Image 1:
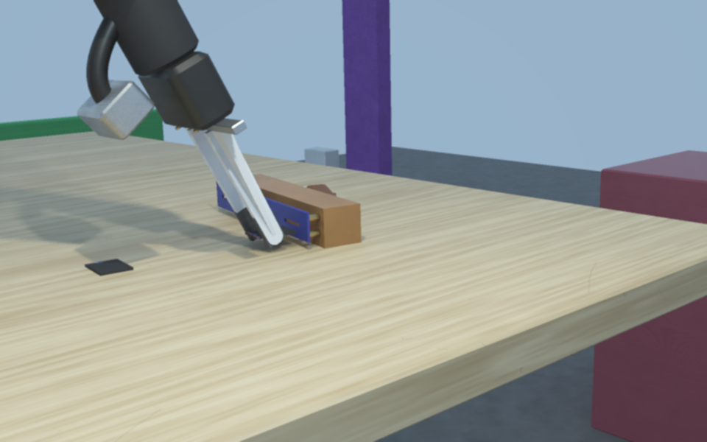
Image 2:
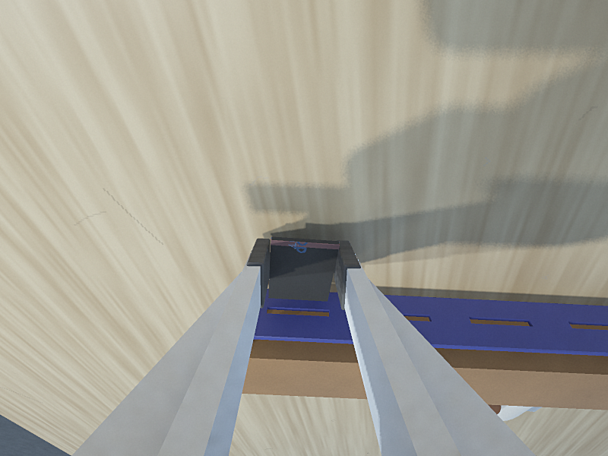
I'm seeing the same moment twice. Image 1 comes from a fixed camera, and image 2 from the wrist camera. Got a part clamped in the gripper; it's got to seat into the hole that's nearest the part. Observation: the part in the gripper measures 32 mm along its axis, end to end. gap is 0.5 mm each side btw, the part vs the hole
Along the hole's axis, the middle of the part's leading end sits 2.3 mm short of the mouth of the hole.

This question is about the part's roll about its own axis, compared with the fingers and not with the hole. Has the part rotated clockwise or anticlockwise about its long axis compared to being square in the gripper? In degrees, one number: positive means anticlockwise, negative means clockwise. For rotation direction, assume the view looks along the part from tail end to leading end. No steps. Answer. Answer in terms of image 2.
0.0
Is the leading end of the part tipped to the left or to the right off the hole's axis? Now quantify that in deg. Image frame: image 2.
Left, 2.3°
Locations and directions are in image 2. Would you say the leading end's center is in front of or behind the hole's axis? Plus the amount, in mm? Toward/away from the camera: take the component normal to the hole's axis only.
Behind, 5.0 mm
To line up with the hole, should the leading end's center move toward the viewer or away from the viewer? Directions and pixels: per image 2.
Toward
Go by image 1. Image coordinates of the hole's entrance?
(291, 222)
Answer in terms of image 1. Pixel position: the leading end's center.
(289, 229)
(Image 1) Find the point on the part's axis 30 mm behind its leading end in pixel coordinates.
(253, 235)
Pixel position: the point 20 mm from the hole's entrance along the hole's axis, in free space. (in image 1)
(268, 226)
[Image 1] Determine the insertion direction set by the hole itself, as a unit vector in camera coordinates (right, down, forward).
[0.86, -0.13, 0.50]
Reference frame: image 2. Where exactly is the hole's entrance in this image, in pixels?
(298, 311)
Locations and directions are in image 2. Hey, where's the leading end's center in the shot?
(298, 298)
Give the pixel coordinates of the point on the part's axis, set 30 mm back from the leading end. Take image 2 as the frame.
(305, 244)
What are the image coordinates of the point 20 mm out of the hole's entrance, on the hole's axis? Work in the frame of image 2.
(300, 279)
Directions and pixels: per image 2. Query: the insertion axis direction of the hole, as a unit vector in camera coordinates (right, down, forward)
[-0.05, 0.75, 0.66]
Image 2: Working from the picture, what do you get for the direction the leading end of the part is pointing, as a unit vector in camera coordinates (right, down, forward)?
[-0.09, 0.75, 0.65]
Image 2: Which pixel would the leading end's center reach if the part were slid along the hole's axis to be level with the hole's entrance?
(297, 301)
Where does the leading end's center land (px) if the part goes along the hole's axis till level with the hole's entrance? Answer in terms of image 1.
(292, 229)
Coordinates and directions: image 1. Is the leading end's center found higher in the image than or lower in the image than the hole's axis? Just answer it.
Lower
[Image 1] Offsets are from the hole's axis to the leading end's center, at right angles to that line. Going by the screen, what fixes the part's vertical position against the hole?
Bring it higher
